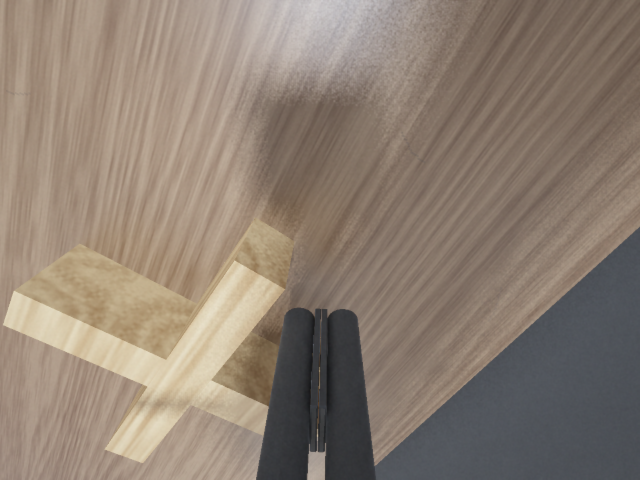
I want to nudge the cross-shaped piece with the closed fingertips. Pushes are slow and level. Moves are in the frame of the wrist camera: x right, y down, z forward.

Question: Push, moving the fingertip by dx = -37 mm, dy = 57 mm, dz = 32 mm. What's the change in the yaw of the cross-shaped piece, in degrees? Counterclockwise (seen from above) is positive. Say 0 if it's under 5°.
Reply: -33

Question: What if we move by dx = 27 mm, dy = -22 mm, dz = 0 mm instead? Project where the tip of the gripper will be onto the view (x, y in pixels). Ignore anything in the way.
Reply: (394, 269)

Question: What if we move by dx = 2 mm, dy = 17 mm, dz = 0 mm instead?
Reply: (327, 375)

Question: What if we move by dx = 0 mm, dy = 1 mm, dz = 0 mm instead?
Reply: (320, 333)
